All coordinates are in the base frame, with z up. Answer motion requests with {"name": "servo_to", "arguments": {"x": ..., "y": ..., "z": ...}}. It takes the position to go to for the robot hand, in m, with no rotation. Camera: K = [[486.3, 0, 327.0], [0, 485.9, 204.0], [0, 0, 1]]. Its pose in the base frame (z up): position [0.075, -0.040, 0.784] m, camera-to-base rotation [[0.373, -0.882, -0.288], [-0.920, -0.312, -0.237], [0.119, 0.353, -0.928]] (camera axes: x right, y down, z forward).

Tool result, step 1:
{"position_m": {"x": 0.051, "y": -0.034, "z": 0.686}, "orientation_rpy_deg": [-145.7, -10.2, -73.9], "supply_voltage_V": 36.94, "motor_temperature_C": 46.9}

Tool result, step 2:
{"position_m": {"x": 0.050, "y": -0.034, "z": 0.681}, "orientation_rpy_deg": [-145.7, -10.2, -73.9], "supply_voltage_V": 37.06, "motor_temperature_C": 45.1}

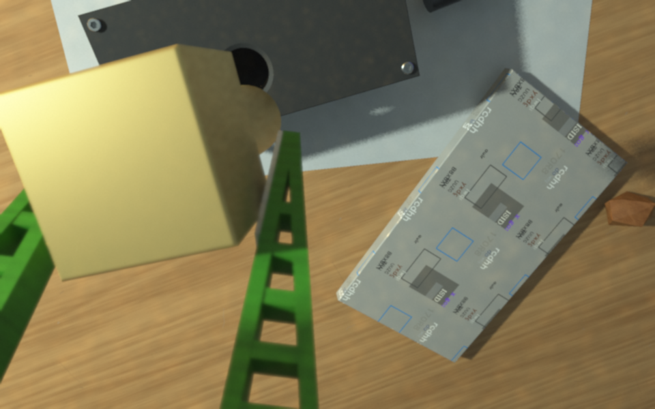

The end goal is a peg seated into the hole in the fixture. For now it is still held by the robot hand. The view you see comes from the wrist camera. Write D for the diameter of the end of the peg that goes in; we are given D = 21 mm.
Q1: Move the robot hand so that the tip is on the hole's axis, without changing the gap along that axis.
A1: {"name": "servo_to", "arguments": {"x": 0.054, "y": -0.028, "z": 0.681}}
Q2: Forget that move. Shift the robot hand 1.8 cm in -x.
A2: {"name": "servo_to", "arguments": {"x": 0.032, "y": -0.034, "z": 0.681}}
